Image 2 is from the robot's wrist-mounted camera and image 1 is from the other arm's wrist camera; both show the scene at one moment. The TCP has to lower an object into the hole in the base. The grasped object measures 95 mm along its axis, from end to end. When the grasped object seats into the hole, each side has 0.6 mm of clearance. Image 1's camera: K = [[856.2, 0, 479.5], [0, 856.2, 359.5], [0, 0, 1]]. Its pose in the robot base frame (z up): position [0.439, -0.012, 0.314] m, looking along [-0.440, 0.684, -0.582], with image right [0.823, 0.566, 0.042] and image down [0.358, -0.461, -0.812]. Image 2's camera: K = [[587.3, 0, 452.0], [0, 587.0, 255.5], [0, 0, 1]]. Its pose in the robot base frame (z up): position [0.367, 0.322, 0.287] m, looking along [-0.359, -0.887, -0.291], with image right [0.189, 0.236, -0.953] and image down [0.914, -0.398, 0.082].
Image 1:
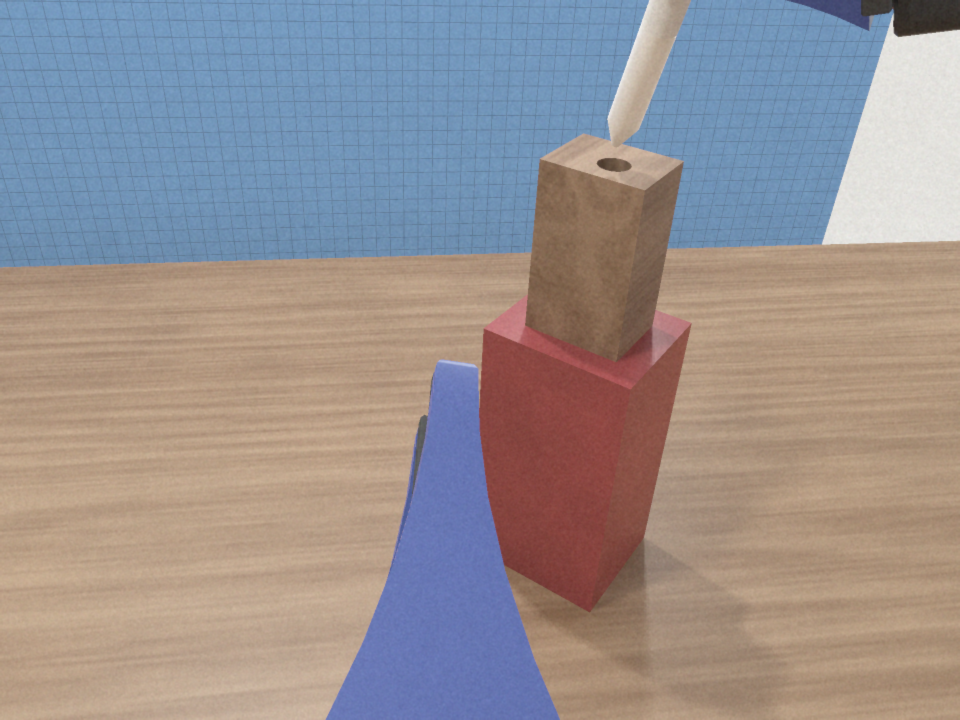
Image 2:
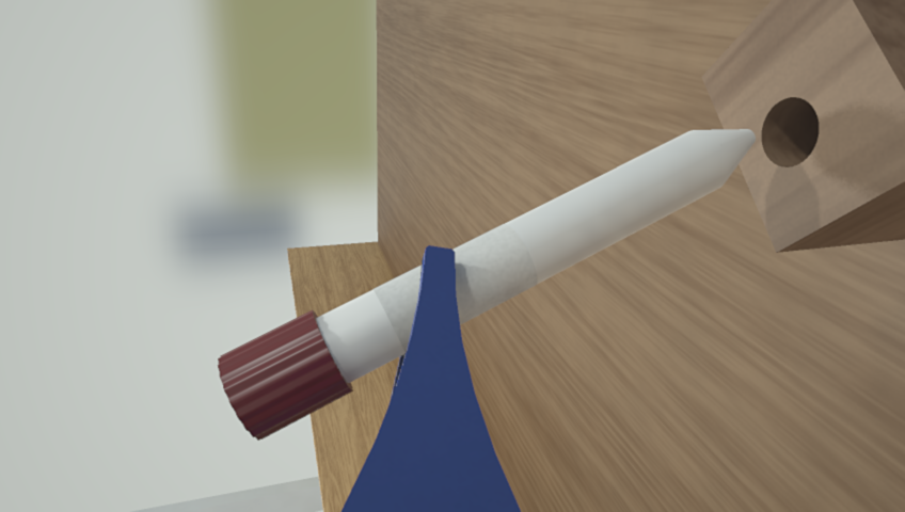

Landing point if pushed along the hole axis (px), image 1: (612, 165)
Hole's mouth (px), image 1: (614, 164)
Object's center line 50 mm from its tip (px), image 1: (663, 18)
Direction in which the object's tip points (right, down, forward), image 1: [-0.15, 0.53, 0.83]
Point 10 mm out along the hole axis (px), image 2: (743, 133)
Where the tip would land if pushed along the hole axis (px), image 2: (783, 135)
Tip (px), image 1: (615, 144)
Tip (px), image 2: (749, 136)

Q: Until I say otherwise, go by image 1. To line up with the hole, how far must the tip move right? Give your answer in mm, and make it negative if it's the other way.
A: +1
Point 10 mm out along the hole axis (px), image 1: (618, 137)

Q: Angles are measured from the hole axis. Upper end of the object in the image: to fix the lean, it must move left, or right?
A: left
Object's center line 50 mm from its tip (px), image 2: (504, 262)

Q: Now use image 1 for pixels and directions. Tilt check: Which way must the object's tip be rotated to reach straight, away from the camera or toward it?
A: The tip must be rotated 20° toward the camera.

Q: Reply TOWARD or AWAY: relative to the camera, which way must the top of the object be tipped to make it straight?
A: AWAY

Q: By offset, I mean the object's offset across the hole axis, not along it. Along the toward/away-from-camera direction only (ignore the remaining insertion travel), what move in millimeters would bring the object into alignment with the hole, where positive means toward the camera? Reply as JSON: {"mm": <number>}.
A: {"mm": -1}
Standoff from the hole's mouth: 8 mm
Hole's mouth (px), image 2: (788, 132)

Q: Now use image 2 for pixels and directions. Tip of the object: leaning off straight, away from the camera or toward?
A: Toward

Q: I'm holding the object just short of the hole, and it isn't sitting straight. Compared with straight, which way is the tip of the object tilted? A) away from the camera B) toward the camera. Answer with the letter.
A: B
